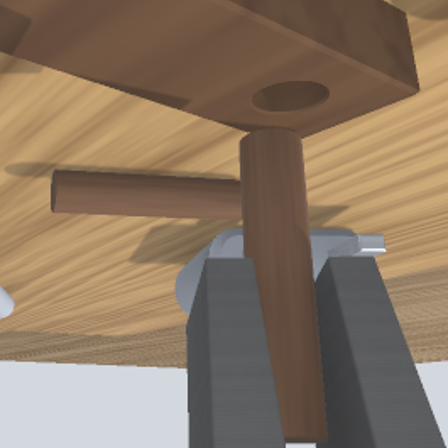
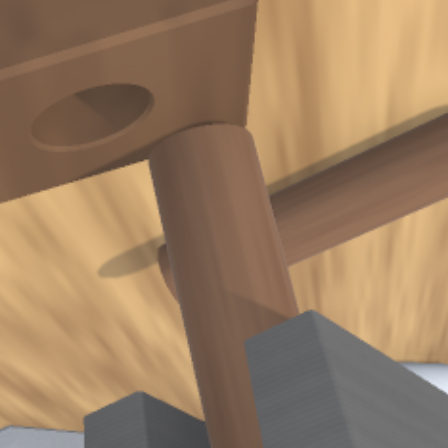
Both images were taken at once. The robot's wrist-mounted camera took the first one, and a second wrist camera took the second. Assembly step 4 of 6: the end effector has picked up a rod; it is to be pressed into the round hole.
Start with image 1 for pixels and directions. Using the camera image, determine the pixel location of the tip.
x=270, y=143

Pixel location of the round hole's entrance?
x=289, y=98

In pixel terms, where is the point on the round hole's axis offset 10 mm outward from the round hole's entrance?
x=298, y=178

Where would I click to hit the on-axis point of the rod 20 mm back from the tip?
x=279, y=288

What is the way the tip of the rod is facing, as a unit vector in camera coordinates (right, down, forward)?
[0.03, -0.90, 0.43]

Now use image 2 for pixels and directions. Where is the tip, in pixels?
x=200, y=151

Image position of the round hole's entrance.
x=91, y=118

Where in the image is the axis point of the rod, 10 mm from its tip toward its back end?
x=229, y=269

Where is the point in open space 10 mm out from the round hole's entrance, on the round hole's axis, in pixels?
x=132, y=245

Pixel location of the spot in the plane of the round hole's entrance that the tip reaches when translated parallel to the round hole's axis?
x=198, y=144

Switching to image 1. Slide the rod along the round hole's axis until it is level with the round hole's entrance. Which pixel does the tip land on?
x=269, y=139

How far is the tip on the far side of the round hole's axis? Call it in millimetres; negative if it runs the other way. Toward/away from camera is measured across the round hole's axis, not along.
12

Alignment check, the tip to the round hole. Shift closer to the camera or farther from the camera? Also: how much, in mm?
12 mm closer

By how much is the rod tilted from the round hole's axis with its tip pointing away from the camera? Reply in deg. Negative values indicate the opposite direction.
6

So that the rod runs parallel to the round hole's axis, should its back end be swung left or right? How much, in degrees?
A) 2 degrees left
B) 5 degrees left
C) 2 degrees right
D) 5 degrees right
C

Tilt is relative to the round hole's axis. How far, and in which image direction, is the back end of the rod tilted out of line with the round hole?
2° to the left
